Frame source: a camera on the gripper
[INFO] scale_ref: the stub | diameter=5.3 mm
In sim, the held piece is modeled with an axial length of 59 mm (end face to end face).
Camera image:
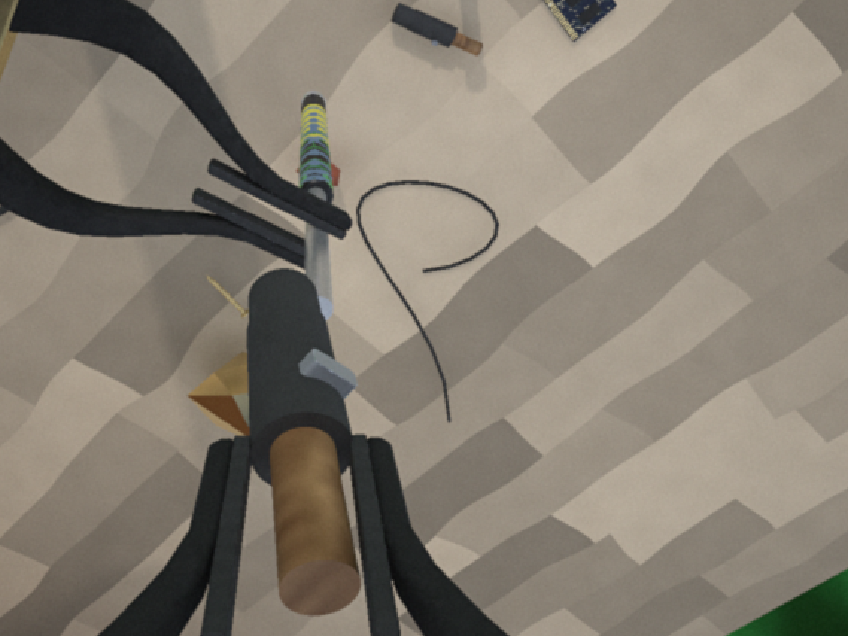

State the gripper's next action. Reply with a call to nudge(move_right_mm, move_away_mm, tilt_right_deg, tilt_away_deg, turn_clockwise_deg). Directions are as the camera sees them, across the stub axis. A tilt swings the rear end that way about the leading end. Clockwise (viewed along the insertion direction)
nudge(6.4, 3.4, -5, 0, 0)

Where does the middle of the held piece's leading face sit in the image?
x=283, y=298

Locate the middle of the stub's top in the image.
x=318, y=309

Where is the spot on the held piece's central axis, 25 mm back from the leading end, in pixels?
x=293, y=383

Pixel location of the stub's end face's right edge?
x=333, y=309

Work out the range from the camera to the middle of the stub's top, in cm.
12.5 cm

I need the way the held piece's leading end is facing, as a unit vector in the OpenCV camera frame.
[-0.11, -0.47, 0.87]

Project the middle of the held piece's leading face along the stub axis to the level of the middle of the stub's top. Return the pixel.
x=283, y=292
